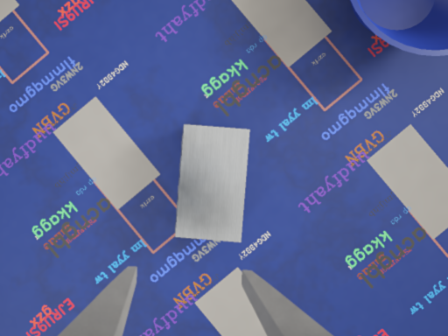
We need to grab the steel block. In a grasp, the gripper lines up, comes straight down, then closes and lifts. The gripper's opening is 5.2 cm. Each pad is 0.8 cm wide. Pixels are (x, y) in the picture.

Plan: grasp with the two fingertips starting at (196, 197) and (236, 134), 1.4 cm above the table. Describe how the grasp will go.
A finger hits the steel block on the way in.
